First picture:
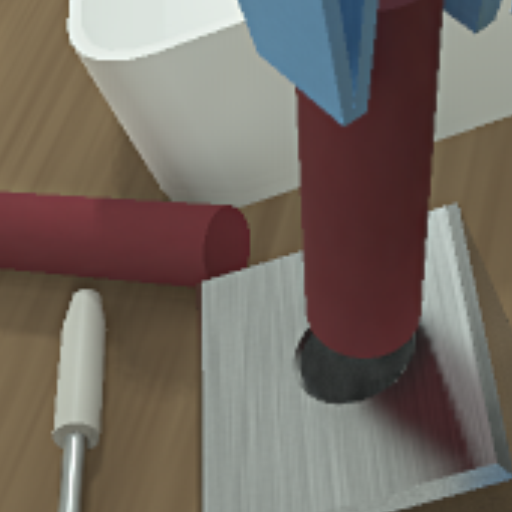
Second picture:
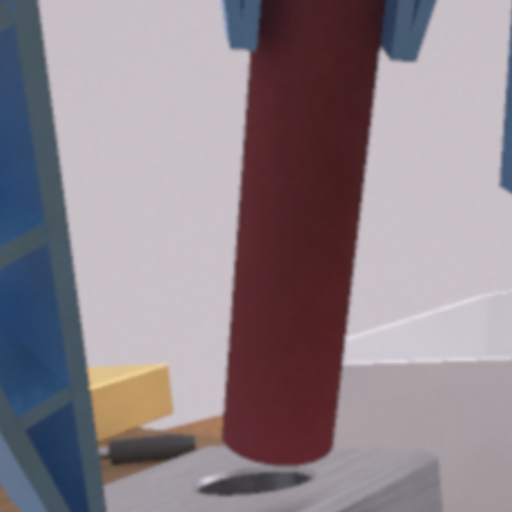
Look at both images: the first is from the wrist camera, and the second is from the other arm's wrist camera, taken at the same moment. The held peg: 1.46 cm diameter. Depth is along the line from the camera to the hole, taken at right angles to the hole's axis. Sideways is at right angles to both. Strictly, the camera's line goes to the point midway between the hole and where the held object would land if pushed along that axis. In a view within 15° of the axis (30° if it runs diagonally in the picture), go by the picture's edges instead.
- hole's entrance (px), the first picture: [354, 349]
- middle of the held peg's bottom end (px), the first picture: [363, 306]
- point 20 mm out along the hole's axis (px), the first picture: [298, 248]
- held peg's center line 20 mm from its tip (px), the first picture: [364, 212]
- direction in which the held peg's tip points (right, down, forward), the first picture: [0.01, 0.66, 0.75]
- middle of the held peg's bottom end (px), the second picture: [277, 438]
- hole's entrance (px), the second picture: [254, 480]
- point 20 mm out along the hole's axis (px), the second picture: [237, 327]
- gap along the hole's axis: 5.2 mm
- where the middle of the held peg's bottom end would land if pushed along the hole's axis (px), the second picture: [281, 477]
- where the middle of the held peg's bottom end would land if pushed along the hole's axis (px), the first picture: [376, 332]
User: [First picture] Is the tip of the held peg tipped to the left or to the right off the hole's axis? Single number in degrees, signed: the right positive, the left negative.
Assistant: -15
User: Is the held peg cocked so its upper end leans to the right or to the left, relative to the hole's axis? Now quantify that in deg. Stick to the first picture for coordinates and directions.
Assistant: 15° right
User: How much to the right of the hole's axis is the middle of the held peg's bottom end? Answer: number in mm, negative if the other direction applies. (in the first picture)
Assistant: 3.6
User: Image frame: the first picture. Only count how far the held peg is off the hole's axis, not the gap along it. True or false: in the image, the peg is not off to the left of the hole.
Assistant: True
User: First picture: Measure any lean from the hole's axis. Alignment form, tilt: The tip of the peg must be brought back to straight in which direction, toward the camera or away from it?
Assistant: The tip must be brought back 15° toward the camera.
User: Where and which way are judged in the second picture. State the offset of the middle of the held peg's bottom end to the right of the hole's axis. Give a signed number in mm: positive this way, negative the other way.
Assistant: 3.6
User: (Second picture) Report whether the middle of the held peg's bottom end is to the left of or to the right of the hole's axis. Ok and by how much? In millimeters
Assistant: 3.6 mm right
